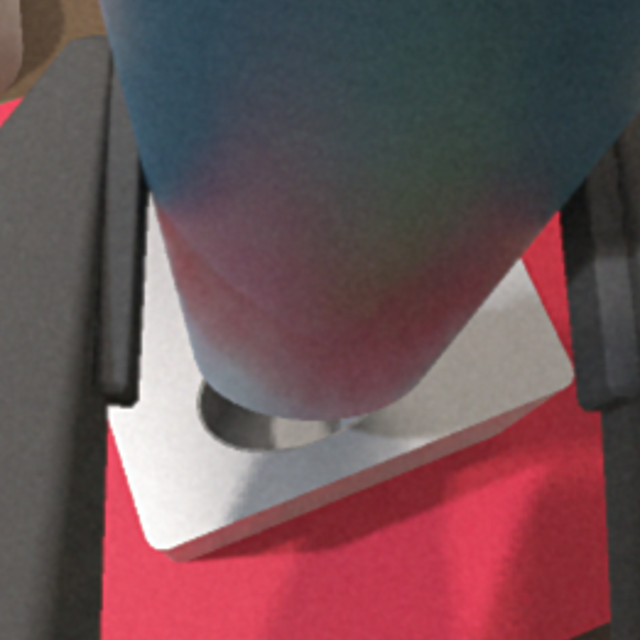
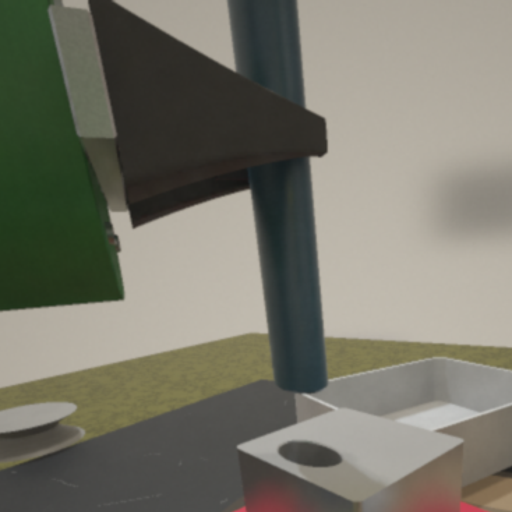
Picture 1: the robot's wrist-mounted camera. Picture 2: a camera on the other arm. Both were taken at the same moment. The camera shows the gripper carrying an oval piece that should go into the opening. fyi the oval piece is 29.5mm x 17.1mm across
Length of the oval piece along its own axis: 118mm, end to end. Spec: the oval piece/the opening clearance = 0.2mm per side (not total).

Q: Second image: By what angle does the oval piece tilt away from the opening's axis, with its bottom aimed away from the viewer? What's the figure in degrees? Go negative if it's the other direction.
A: -0.3
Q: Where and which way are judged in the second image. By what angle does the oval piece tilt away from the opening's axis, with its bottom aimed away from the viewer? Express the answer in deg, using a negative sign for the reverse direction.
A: -0.3
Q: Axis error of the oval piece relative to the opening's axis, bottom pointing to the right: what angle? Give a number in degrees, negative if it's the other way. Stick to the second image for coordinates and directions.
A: 1.1
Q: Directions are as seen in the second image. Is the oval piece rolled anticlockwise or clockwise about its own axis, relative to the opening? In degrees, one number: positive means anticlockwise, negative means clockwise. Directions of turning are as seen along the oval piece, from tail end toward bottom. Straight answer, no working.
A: -21.2
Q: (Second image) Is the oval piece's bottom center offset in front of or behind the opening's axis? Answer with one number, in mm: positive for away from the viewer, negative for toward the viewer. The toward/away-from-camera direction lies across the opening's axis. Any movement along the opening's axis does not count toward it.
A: -0.8
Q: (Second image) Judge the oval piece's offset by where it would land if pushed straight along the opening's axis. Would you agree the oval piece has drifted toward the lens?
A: Yes
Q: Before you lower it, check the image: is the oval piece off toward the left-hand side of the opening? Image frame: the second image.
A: Yes
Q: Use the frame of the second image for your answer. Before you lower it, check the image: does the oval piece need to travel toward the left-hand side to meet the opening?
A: No
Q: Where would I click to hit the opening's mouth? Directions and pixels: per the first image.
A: (299, 379)
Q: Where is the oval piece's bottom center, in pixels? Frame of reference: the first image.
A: (312, 350)
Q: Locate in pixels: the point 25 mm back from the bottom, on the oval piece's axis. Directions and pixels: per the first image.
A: (322, 306)
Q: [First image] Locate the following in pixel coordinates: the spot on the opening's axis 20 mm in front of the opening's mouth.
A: (306, 351)
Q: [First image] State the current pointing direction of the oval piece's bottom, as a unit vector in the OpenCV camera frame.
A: [-0.01, 0.41, 0.91]
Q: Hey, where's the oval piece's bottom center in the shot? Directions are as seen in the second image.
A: (300, 384)
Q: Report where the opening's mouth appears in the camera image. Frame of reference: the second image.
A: (309, 452)
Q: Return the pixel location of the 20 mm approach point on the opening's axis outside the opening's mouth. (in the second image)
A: (304, 401)
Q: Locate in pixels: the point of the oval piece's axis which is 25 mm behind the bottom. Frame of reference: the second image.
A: (293, 310)
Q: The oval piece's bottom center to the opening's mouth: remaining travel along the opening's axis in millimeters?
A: 26.4 mm
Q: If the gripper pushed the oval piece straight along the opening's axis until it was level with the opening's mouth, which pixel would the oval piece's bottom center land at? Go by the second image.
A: (306, 453)
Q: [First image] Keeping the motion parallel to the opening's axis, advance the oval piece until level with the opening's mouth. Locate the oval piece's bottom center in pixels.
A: (302, 387)
